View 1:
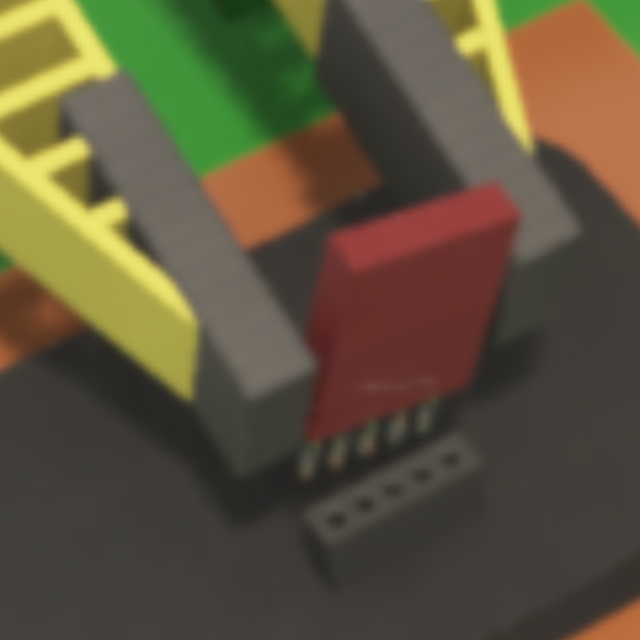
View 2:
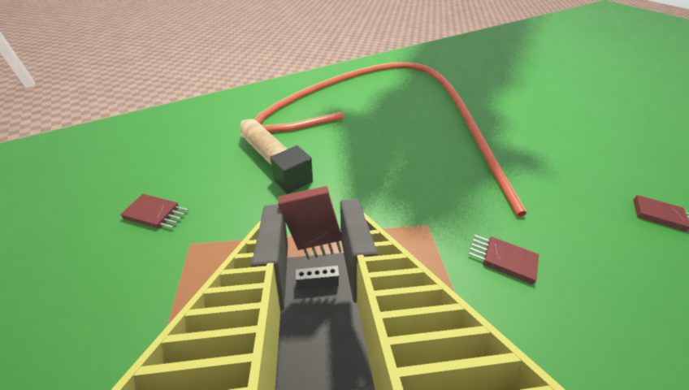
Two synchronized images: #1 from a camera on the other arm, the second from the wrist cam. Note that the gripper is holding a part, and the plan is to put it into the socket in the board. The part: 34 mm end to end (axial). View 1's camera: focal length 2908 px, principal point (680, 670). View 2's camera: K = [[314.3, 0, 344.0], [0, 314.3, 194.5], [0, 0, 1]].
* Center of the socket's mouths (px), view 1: (393, 487)
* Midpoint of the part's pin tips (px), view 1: (364, 449)
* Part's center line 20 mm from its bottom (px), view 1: (400, 321)
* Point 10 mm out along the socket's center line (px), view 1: (387, 428)
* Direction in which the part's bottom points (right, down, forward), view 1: [-0.26, 0.55, 0.79]
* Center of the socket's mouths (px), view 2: (317, 272)
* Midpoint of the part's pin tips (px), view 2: (324, 254)
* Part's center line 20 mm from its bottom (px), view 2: (312, 221)
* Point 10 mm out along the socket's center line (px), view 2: (316, 259)
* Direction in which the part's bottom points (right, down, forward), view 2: [0.19, 0.76, 0.62]
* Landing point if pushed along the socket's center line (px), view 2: (325, 268)
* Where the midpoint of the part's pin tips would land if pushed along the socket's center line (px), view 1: (371, 513)

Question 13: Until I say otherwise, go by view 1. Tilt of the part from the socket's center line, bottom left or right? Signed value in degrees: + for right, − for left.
-14

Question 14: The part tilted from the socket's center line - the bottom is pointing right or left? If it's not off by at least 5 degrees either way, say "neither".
Left

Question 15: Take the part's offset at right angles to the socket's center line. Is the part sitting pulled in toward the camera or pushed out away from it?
Pulled in toward the camera, 3.1 mm.

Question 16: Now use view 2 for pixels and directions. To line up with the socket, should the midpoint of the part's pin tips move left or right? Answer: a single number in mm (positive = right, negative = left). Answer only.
-3.6

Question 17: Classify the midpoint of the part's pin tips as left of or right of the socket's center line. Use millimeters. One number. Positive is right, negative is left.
3.6
